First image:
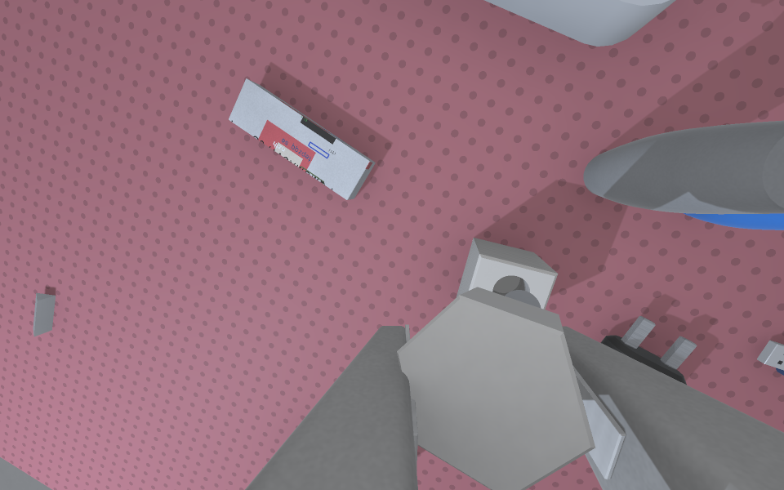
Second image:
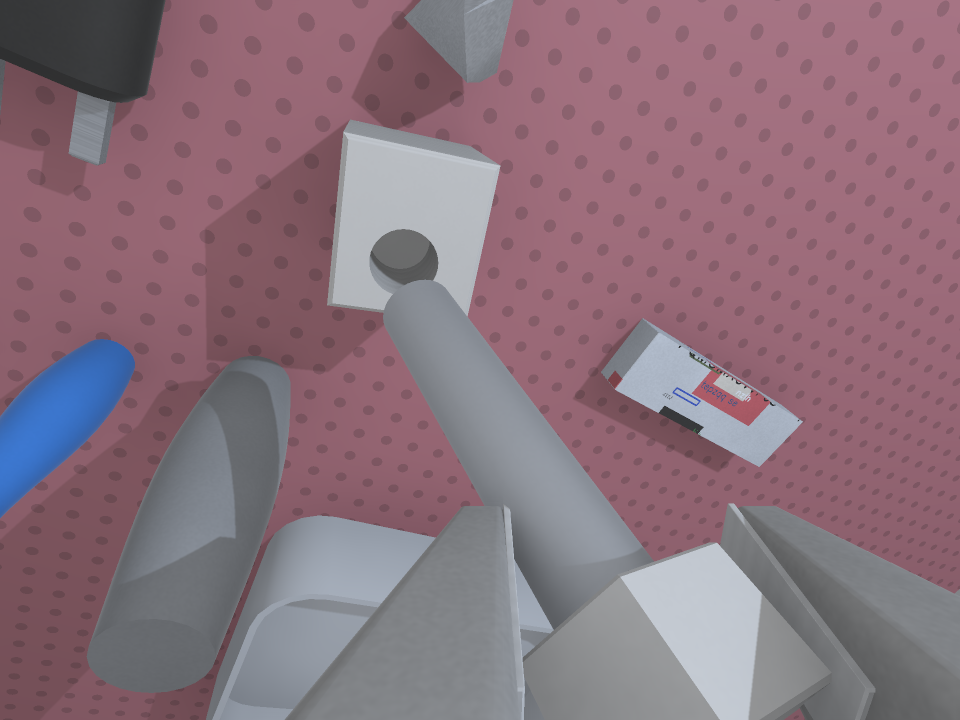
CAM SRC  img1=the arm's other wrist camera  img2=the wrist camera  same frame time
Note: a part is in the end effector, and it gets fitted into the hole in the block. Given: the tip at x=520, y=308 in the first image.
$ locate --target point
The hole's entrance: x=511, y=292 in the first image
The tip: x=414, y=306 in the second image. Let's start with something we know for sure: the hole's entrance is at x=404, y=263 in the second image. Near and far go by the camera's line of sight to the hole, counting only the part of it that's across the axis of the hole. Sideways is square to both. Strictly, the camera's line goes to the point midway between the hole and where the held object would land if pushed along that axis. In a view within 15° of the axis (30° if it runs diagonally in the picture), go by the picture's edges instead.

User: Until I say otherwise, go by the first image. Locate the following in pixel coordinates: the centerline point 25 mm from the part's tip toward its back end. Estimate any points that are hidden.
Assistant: x=515, y=320

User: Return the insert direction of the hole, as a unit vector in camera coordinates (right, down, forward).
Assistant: [0.18, -0.20, 0.96]

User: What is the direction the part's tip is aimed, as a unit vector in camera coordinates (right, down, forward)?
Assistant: [0.43, 0.03, 0.90]

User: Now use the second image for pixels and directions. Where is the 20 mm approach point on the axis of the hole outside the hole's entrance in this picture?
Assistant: x=409, y=292

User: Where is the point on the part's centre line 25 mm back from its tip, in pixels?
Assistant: x=466, y=384

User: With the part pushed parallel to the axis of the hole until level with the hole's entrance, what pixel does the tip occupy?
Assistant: x=407, y=271

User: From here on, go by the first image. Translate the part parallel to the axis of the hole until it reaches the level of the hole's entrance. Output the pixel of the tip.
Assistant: x=509, y=288

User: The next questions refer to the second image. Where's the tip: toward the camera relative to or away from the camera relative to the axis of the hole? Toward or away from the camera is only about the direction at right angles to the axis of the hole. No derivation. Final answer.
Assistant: away

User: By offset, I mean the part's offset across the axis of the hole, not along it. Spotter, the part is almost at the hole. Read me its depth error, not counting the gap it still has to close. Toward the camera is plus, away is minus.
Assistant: -2.0 mm

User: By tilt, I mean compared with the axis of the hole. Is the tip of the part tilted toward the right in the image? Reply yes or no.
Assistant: no

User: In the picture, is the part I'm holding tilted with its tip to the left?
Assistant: Yes

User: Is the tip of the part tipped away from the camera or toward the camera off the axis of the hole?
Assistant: toward

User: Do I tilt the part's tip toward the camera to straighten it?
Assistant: No.

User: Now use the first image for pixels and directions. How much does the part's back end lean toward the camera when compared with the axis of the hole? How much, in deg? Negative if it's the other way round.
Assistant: 18.7

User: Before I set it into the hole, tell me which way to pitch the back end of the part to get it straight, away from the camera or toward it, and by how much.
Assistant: Away from the camera by 18.7°

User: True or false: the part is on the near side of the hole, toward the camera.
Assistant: True
